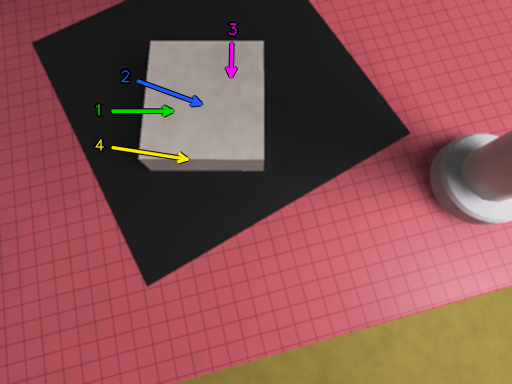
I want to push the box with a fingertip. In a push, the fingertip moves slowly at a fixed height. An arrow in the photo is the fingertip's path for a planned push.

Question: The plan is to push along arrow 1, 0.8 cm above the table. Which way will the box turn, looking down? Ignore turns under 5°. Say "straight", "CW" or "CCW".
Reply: straight

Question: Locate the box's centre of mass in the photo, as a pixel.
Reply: [207, 106]
